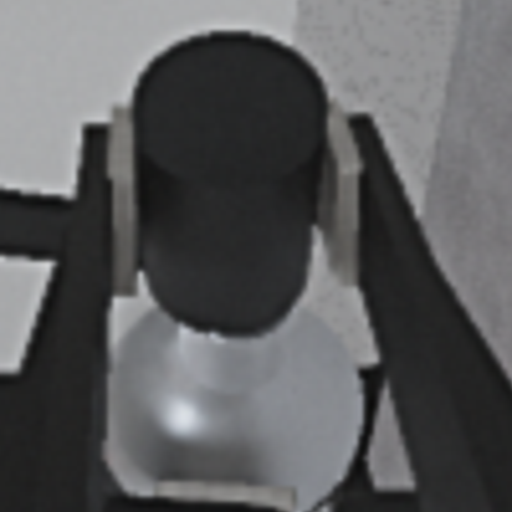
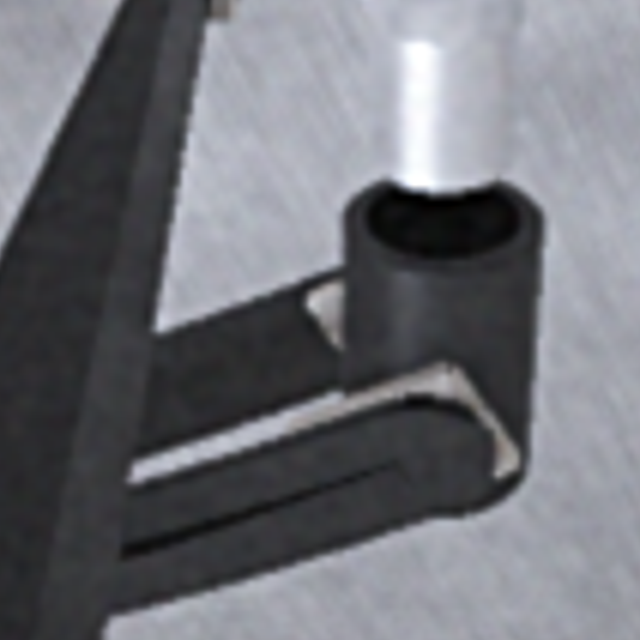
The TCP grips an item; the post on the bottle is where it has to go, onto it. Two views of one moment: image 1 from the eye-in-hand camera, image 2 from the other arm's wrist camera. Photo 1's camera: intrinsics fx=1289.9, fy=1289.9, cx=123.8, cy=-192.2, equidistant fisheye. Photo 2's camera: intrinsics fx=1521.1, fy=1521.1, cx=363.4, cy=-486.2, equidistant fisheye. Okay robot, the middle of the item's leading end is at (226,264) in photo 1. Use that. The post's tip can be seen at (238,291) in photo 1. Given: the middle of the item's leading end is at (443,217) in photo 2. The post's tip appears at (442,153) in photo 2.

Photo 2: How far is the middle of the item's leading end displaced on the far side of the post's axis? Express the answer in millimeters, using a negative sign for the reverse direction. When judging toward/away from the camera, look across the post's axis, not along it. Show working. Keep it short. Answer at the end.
Photo 2: leading end at (443,217), post at (442,153)
Photo 1: leading end at (226,264), post at (238,291)
Let g be the gap along the axis, d the offset away from photo 2's camera, and s the offset to the right in photo 2
s ≈ 0.2 mm
In photo 2 it looks 6.0 mm out along the axis: 0.86 g - 0.51 d = 6.0
In photo 1 it looks -1.5 mm across the axis (right is positive): 0.99 d - 0.11 s = -1.5
Solving: g = 6.1 mm, d = -1.5 mm
Answer: -1.5
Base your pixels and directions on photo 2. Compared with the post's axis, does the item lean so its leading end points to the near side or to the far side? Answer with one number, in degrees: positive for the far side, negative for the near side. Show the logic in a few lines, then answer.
Leading end at (443,217)
10 mm back along its center line: (440,306)
If it were straight, that would be at (440,305)
The difference has a component of 1.0 px to the near side
At about 6.16 px/mm, that's 1.0 / 6.16 = 0.2 mm
Its rear end leans asin(0.2 / 10) = 1° that way, so its leading end points to the far side
Answer: 1
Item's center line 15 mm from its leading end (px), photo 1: (228,191)
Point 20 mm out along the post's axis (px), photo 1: (245,197)
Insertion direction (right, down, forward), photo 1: [0.03, 0.77, 0.64]
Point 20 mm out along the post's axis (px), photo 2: (438,328)
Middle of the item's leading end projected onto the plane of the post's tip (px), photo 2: (444,161)
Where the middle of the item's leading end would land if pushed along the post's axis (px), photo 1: (225,290)
